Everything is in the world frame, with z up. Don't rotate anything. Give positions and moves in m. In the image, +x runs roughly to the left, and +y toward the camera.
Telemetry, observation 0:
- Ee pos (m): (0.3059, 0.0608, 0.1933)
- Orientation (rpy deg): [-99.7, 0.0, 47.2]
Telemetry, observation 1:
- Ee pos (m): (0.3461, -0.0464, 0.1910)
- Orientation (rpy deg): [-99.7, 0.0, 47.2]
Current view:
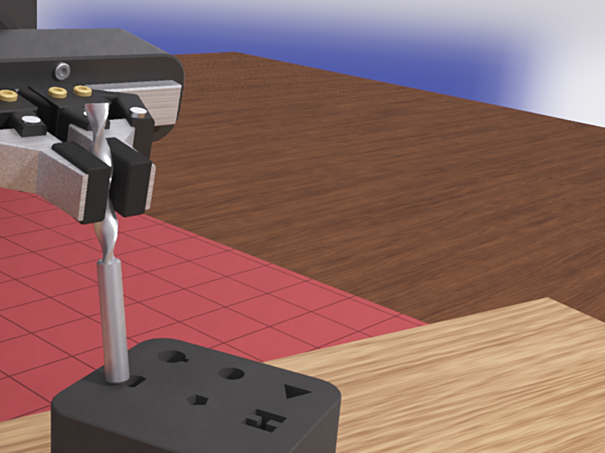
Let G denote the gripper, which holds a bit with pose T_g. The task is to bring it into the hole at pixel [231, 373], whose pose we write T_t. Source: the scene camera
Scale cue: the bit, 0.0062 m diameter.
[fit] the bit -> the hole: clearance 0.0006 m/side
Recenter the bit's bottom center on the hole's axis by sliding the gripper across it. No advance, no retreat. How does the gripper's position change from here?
(-0.0288, -0.0121, 0.0000)

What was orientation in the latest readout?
[-99.7, 0.0, 47.2]
